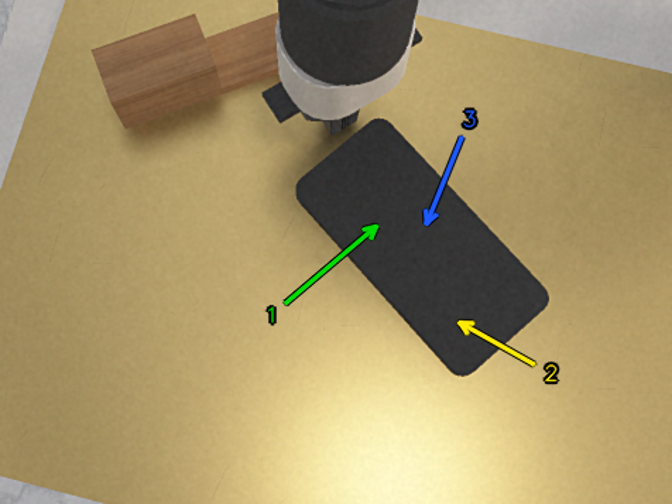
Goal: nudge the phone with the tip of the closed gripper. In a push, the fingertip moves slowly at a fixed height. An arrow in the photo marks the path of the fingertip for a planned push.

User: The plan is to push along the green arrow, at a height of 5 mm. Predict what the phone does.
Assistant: It slides, and turns clockwise by about 20° (seen from above).
